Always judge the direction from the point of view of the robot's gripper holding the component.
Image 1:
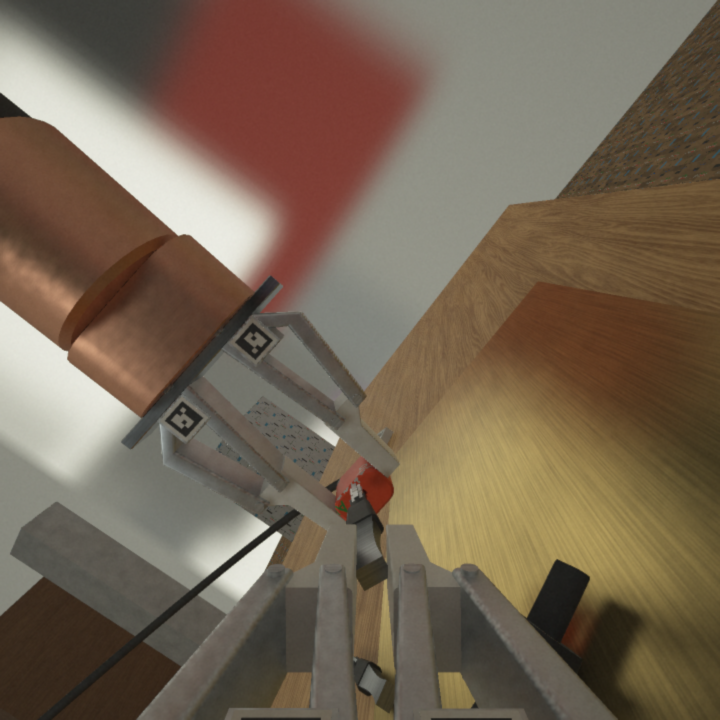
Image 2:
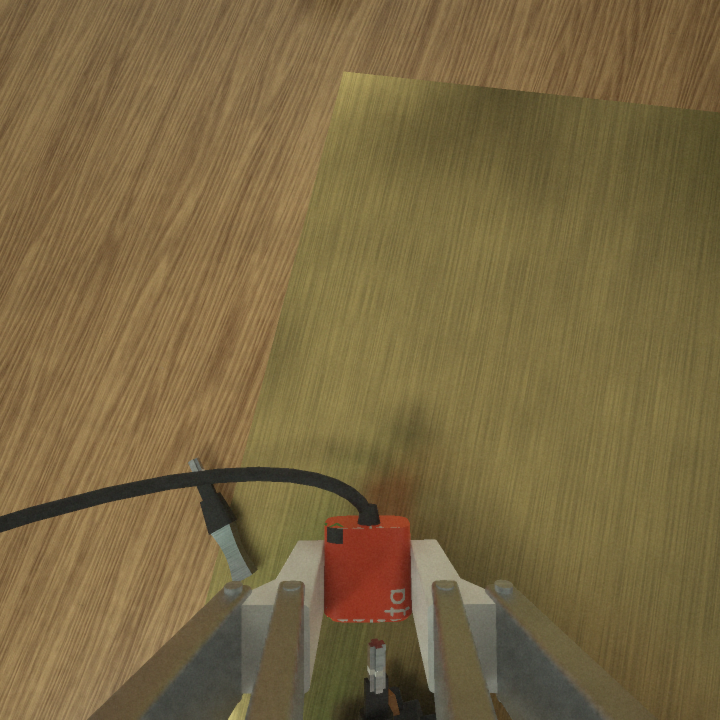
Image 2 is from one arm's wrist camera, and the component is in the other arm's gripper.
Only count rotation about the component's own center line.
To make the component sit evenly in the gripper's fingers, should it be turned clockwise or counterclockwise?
Clockwise

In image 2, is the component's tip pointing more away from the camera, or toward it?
Toward

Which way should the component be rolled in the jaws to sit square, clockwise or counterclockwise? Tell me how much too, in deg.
27.2° clockwise
